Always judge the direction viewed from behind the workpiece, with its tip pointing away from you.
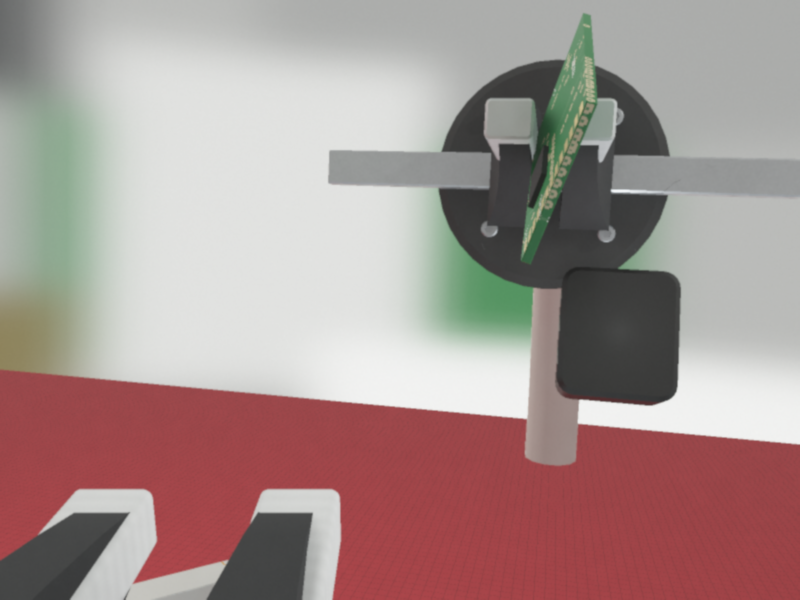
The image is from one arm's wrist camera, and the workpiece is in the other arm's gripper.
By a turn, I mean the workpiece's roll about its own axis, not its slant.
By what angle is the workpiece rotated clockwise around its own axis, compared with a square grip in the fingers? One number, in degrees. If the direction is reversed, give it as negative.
-17
